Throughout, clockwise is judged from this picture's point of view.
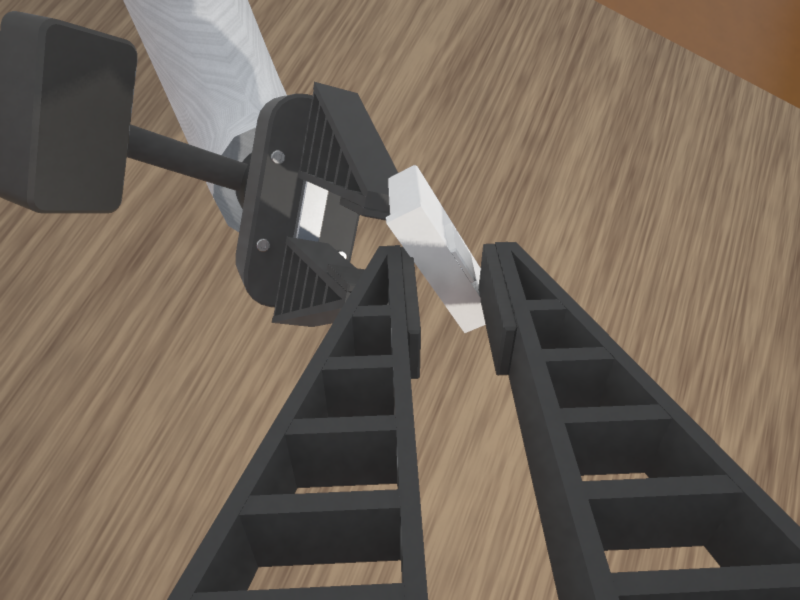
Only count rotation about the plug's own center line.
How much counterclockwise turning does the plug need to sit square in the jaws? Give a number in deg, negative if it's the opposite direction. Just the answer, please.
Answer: -29
